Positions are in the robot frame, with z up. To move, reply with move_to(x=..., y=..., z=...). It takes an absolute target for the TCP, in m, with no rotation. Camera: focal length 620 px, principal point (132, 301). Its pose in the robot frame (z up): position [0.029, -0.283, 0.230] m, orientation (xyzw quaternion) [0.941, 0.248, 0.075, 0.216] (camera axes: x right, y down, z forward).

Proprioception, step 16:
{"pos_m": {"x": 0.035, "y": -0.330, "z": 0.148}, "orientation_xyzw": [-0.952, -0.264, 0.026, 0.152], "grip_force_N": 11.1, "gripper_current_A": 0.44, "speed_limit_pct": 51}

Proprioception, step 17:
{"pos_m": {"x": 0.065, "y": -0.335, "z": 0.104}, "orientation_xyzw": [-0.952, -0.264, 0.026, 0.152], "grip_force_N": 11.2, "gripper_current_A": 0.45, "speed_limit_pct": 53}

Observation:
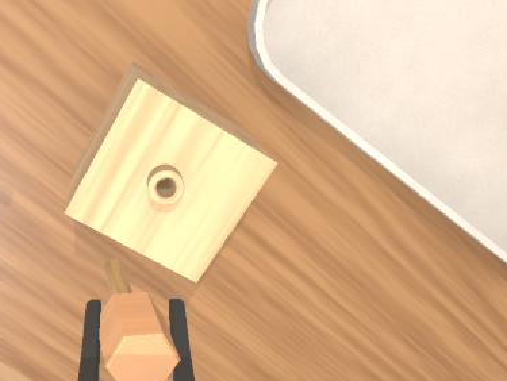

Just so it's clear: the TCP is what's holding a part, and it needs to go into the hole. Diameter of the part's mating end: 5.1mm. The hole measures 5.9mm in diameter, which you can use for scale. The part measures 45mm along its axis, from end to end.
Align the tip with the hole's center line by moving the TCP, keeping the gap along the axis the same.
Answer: move_to(x=0.072, y=-0.315, z=0.104)
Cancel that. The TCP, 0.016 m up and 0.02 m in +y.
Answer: move_to(x=0.065, y=-0.315, z=0.120)
